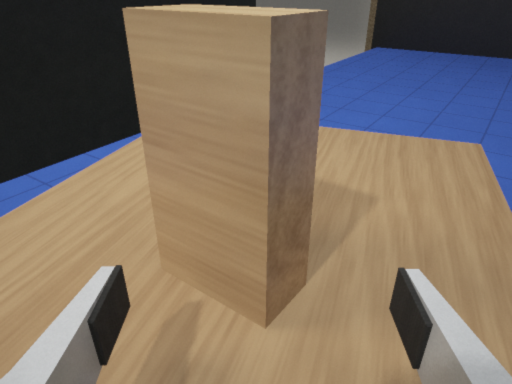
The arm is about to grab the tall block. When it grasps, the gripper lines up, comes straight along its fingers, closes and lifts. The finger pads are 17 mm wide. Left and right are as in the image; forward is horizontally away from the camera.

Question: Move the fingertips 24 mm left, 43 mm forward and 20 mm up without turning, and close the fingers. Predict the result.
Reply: A finger hits the tall block on the way in.
